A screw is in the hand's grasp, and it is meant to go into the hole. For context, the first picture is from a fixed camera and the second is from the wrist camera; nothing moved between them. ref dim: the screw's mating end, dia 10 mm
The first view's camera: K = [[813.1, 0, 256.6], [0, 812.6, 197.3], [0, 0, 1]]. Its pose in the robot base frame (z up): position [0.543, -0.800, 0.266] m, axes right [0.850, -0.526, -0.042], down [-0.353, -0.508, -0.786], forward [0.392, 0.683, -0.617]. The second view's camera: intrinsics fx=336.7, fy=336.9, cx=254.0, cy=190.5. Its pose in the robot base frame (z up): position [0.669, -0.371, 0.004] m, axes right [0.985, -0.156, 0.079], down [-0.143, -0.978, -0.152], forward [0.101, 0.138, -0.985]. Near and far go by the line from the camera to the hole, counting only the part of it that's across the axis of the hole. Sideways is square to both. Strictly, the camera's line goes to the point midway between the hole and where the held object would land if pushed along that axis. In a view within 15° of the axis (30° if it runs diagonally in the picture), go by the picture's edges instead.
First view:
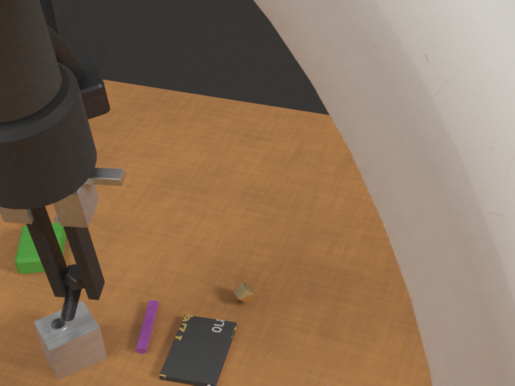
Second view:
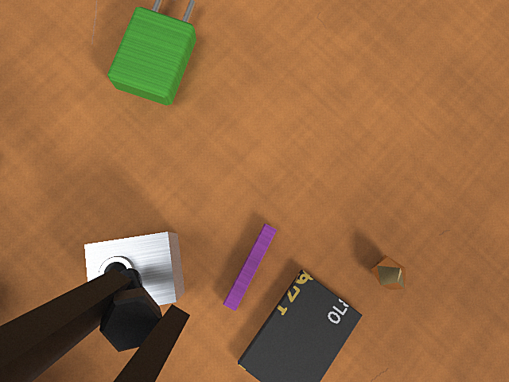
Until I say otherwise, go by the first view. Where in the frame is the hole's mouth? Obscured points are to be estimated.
[58, 323]

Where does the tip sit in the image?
[67, 316]

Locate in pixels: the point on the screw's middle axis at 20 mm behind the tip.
[72, 298]

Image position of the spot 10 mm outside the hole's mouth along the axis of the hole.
[55, 313]

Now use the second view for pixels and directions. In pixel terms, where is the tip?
[129, 279]

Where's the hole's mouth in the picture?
[115, 273]

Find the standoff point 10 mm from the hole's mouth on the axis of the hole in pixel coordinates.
[107, 275]

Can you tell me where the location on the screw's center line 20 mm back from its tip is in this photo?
[130, 294]

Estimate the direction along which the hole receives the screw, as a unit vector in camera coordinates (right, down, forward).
[-0.08, 0.15, 0.99]

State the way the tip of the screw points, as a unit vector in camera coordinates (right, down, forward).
[-0.37, -0.04, 0.93]

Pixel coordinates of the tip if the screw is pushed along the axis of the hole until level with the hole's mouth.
[132, 277]

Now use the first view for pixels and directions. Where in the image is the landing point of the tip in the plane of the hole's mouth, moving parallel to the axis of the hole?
[69, 321]

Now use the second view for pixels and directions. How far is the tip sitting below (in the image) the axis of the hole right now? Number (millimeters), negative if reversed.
4.1

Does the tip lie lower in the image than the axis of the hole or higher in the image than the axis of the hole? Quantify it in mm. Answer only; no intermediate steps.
4.1 mm lower

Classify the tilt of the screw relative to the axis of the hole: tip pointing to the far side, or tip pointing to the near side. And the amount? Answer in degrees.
13° to the far side

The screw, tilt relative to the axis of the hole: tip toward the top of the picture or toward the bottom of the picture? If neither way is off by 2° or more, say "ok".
Up

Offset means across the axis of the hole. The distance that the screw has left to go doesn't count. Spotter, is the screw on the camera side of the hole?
Yes

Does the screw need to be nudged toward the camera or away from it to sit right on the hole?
Away from it

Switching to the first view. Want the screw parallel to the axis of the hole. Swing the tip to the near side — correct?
Yes

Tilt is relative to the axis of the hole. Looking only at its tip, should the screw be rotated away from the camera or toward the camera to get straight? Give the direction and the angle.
Toward the camera, 11°

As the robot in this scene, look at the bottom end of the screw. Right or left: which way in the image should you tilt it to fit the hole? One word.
right
